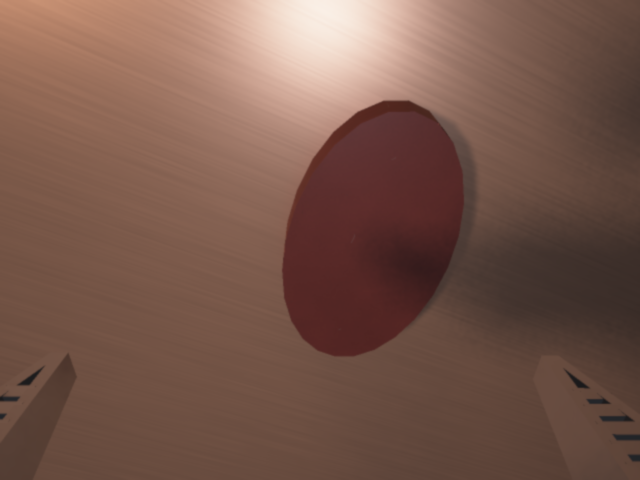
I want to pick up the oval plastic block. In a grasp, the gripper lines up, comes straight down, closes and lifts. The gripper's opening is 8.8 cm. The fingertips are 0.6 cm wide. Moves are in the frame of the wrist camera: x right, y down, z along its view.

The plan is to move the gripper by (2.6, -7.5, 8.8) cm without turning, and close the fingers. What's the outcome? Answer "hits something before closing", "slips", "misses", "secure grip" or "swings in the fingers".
slips

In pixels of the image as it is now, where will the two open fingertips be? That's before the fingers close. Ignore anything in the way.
(264, 99) and (500, 103)

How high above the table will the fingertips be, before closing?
0.6 cm
